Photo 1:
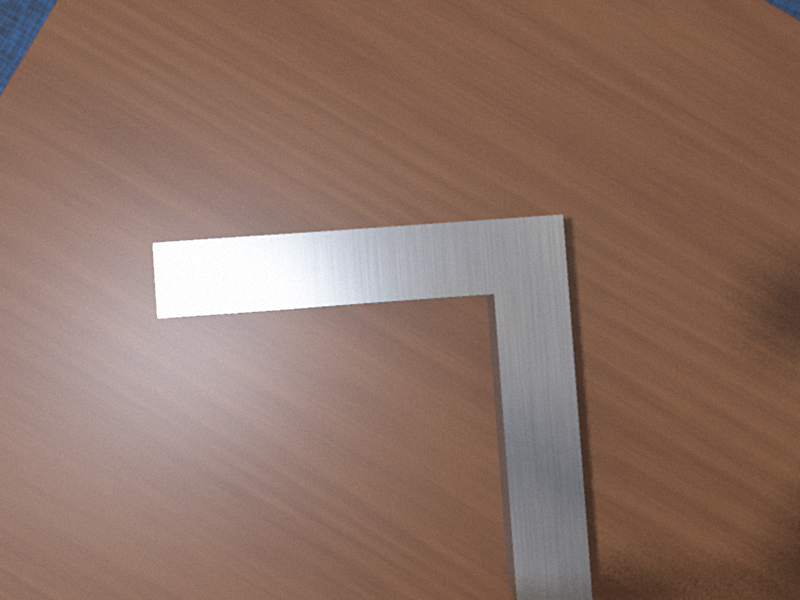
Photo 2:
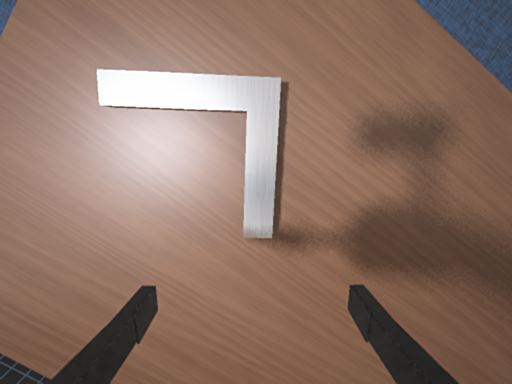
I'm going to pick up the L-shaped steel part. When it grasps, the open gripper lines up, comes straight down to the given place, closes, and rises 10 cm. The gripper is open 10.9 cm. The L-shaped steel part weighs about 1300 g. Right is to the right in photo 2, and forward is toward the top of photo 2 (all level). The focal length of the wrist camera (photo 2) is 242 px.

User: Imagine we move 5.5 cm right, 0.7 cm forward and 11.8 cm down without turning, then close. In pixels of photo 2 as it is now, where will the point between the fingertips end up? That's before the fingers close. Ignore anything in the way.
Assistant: (306, 219)

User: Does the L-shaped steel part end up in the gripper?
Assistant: No

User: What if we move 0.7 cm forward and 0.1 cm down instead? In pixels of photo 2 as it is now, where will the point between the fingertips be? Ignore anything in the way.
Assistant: (253, 286)
